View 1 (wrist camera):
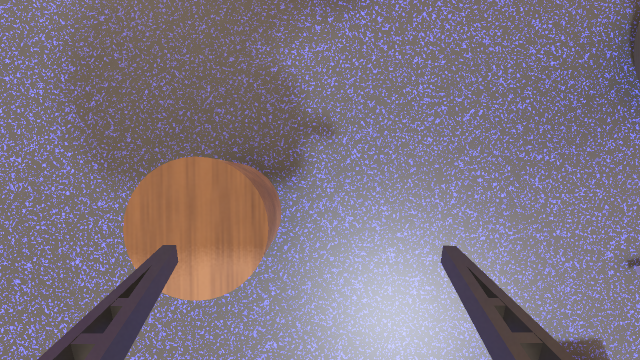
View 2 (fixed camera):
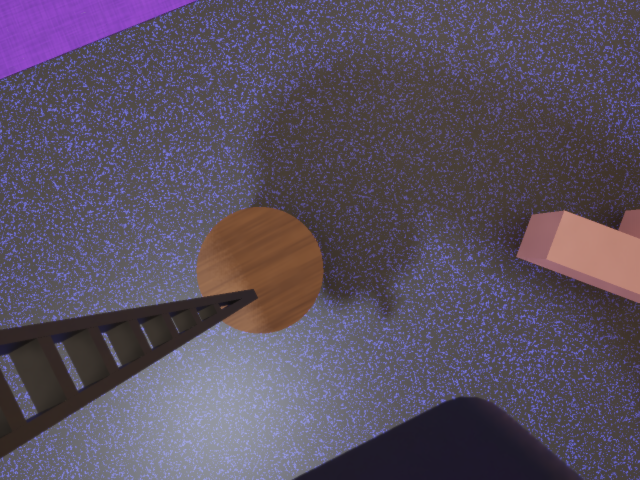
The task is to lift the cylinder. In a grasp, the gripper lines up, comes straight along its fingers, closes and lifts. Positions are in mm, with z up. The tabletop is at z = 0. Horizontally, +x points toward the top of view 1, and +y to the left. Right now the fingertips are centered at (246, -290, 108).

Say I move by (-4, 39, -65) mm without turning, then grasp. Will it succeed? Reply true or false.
true

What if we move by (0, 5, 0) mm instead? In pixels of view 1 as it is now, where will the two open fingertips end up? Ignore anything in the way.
(158, 253) and (423, 254)

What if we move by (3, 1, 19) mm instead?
(139, 255) and (465, 256)

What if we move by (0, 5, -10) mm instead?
(172, 246) and (414, 247)

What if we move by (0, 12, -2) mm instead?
(133, 251) and (392, 252)
